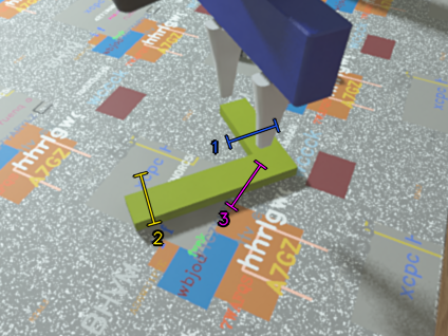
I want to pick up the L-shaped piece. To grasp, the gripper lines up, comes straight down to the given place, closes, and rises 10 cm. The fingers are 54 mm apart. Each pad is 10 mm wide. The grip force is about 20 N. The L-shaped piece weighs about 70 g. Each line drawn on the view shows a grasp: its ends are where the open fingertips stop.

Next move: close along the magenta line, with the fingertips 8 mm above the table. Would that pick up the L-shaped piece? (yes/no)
no
